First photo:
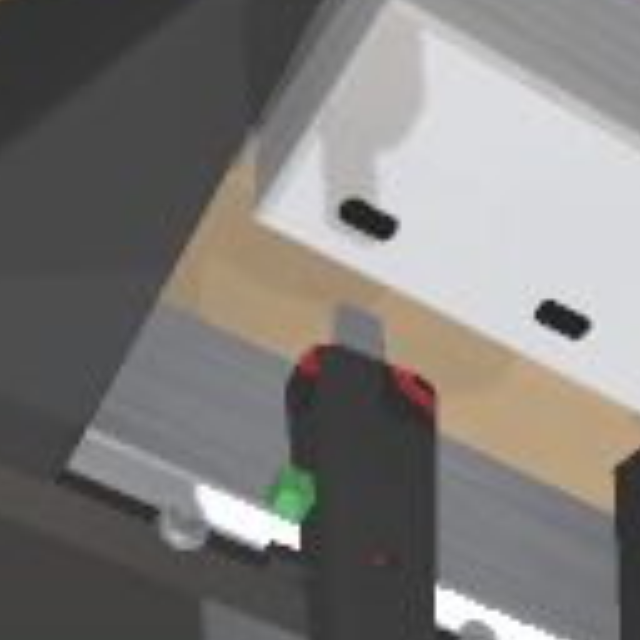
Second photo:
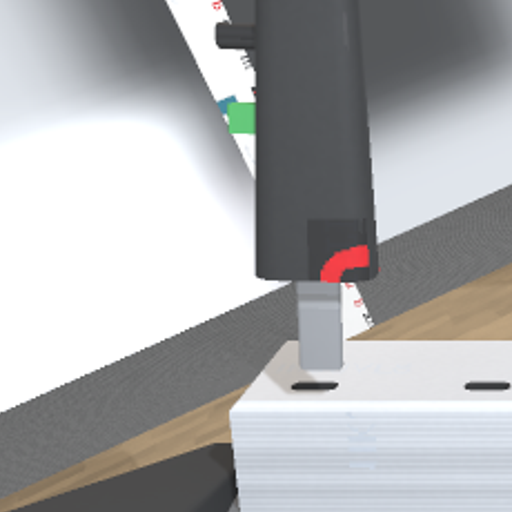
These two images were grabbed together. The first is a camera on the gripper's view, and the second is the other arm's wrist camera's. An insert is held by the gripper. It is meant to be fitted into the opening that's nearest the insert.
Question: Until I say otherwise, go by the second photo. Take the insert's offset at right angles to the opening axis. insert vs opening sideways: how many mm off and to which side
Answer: 0.9 mm, right

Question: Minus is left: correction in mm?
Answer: -0.9 mm

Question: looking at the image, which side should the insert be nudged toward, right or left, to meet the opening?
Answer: left

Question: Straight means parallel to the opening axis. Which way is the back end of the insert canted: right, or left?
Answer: It's canted right.

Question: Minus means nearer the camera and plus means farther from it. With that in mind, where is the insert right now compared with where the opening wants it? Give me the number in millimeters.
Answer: -6.1 mm
